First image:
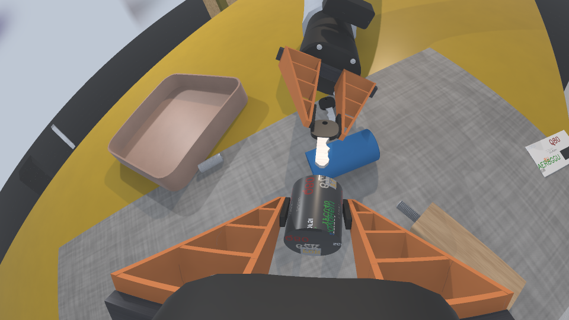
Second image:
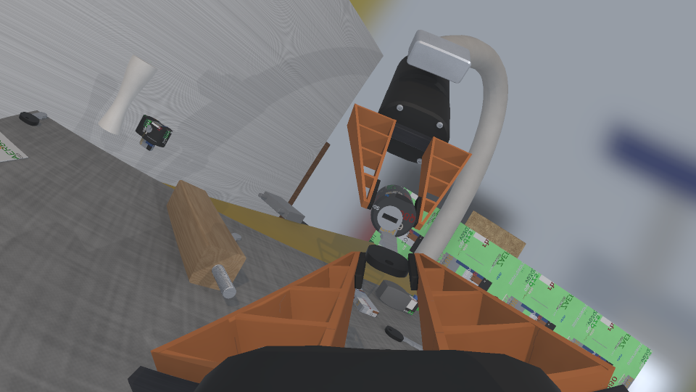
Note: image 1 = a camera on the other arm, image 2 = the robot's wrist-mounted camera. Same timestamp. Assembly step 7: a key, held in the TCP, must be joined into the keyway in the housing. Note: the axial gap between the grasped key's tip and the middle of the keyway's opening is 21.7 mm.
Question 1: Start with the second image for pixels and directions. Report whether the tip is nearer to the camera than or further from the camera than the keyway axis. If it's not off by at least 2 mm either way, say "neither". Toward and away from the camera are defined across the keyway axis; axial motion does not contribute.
Further

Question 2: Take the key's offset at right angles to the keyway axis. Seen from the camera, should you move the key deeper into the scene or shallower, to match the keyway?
Shallower

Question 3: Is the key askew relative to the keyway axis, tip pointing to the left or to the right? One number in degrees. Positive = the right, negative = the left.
0

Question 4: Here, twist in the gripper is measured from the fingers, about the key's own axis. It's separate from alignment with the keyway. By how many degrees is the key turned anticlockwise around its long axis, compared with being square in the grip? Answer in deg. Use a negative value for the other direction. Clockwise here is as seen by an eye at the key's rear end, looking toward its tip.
-22

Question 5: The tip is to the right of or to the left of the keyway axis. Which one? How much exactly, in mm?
1.0 mm left

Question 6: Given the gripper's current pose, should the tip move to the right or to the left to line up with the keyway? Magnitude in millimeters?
1.0 mm right

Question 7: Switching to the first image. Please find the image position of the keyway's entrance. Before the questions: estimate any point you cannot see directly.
[320, 192]

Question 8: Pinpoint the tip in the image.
[321, 166]

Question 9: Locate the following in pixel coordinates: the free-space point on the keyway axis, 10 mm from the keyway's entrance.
[321, 178]

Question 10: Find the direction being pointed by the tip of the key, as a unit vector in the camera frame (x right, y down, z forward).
[-0.15, 0.70, -0.70]

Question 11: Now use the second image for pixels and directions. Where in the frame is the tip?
[388, 234]

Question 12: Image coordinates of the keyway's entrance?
[389, 218]

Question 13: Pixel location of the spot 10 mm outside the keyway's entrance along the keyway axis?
[390, 222]

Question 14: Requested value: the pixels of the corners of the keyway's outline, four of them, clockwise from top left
[383, 212], [398, 219], [396, 223], [381, 217]

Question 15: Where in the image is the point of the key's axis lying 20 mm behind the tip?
[387, 247]

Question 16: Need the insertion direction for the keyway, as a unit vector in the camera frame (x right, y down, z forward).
[0.12, -0.19, 0.97]

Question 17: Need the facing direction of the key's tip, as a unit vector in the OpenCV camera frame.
[0.12, -0.19, 0.97]

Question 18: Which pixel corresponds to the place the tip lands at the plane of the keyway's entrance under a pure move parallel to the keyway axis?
[388, 223]

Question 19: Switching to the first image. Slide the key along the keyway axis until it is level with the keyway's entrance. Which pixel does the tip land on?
[319, 195]

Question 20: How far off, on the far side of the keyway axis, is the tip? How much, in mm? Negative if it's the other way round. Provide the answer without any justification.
+3.1

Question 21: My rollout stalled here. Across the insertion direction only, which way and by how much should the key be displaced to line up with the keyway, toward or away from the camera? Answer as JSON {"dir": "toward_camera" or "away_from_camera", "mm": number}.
{"dir": "toward_camera", "mm": 3.1}
